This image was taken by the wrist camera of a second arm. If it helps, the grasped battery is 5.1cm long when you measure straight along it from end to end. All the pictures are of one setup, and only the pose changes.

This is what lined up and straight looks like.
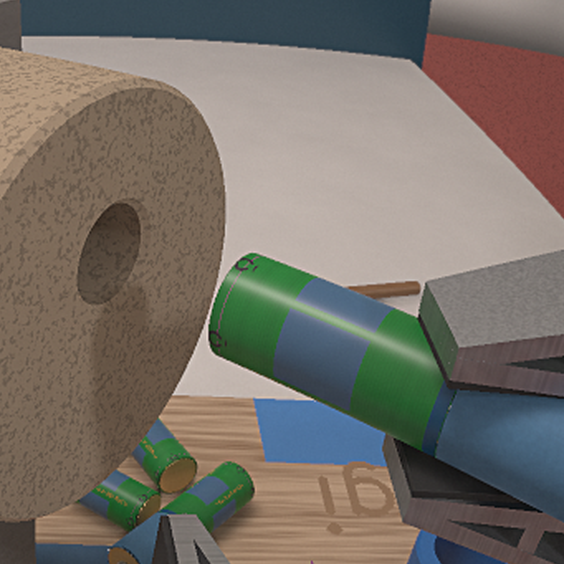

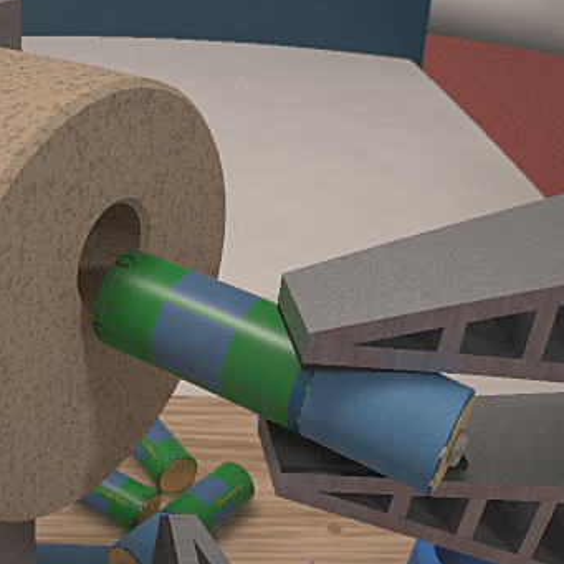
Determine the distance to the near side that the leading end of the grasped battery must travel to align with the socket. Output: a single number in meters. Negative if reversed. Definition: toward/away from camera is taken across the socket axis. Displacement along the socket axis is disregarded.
0.0023
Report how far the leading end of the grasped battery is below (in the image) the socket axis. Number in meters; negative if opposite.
0.0050
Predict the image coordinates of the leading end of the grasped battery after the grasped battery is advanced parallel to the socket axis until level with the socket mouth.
[110, 292]

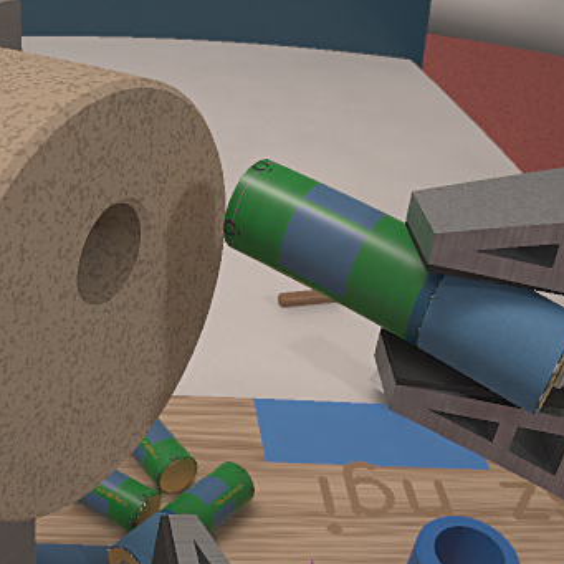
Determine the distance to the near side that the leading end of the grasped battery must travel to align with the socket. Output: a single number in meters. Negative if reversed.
0.0139
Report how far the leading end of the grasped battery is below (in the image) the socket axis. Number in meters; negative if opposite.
-0.0138
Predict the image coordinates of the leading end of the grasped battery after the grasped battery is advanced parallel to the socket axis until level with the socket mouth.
[190, 183]

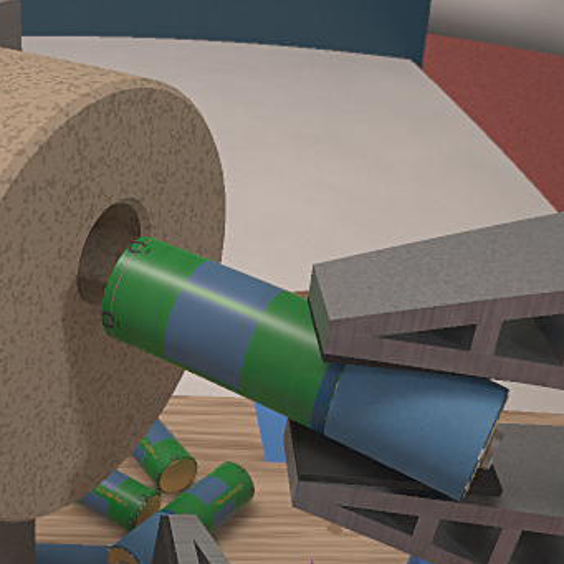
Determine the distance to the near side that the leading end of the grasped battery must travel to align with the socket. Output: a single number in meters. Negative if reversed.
-0.0044
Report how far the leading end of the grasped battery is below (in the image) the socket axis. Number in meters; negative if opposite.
0.0031
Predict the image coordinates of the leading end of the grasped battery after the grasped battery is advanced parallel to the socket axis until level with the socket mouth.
[92, 271]

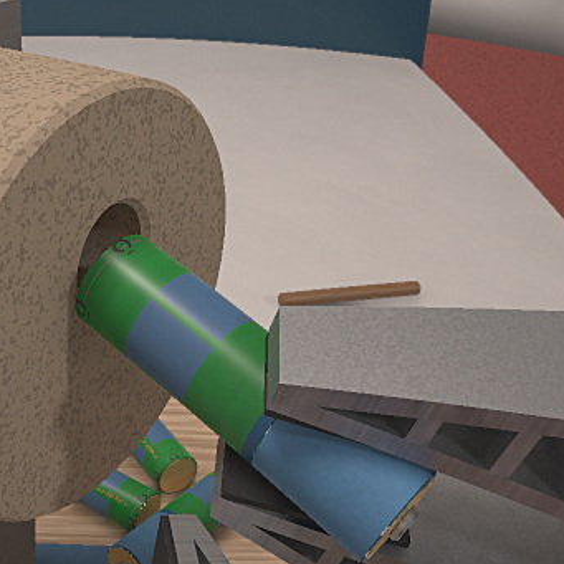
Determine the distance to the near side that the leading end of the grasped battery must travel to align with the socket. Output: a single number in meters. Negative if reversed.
-0.0023
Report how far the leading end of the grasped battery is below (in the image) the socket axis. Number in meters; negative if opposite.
0.0028
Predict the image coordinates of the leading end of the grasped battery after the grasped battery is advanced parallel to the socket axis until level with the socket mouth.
[100, 272]

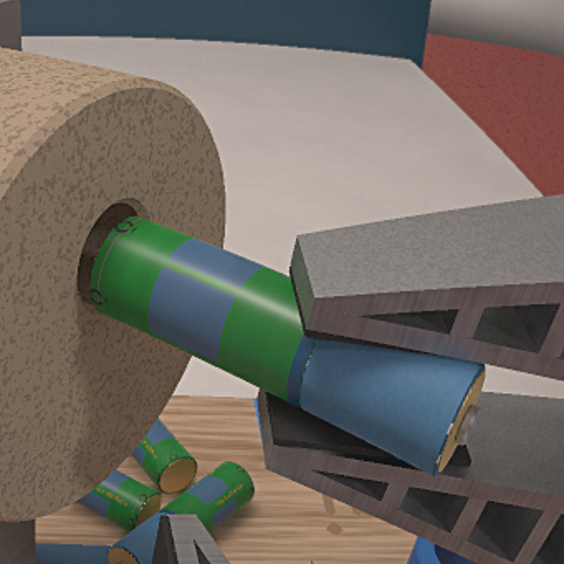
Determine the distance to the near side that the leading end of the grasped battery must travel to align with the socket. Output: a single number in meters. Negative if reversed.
-0.0020
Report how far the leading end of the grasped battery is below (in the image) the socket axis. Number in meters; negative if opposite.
0.0008
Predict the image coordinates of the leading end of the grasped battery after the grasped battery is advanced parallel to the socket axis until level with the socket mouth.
[106, 259]

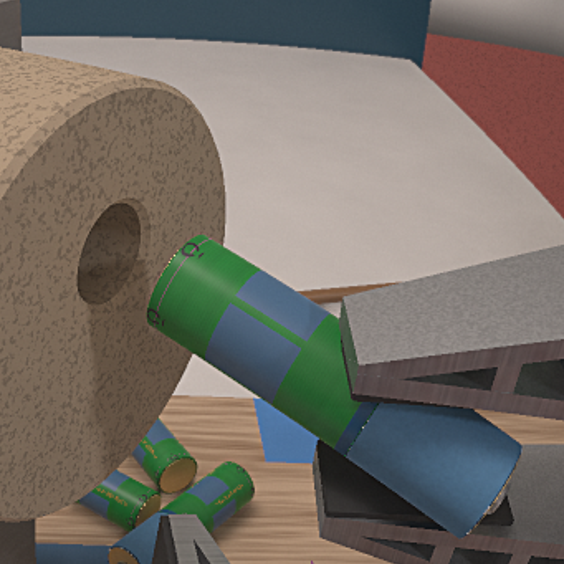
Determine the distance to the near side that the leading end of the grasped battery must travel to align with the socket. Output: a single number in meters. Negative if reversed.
0.0001
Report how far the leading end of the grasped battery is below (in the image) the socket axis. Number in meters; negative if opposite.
-0.0001
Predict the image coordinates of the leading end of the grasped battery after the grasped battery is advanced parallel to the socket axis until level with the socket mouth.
[116, 256]

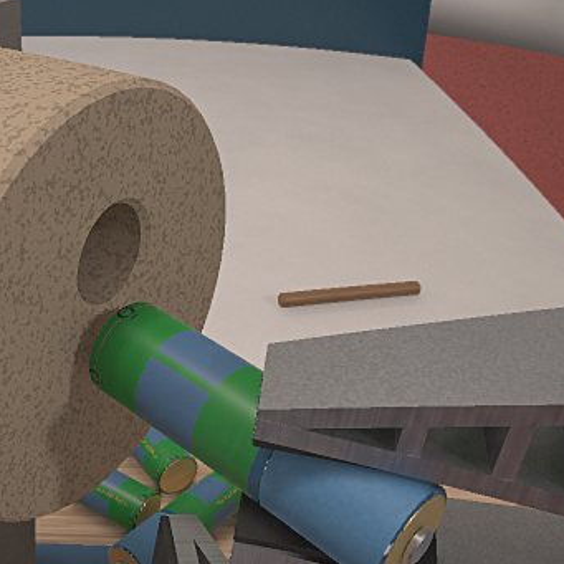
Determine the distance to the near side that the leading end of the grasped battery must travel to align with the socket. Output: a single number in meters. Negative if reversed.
0.0051
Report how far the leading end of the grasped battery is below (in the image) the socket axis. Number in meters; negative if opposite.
0.0112
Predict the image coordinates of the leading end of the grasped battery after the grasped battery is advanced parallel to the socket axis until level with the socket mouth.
[102, 336]
